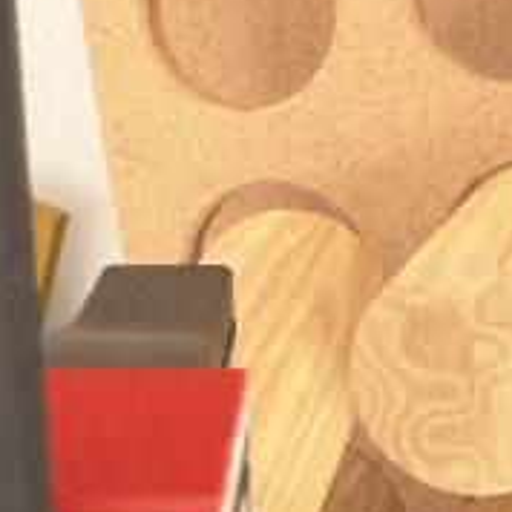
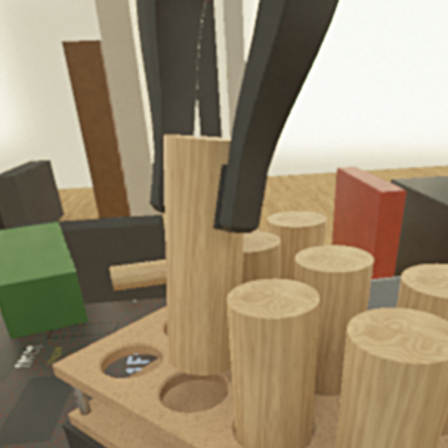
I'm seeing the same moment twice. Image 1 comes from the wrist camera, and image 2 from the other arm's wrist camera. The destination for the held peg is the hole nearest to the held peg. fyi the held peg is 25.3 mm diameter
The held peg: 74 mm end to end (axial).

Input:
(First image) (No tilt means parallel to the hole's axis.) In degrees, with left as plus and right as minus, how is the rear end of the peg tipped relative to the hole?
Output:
-7°
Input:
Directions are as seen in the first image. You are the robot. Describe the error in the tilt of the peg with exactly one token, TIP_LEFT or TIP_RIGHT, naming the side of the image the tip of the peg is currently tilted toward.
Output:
TIP_LEFT
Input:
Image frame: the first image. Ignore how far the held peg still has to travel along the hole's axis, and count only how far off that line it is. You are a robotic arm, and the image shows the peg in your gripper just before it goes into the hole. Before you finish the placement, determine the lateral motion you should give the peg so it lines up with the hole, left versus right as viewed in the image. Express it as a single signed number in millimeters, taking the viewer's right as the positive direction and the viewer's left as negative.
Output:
-6 mm
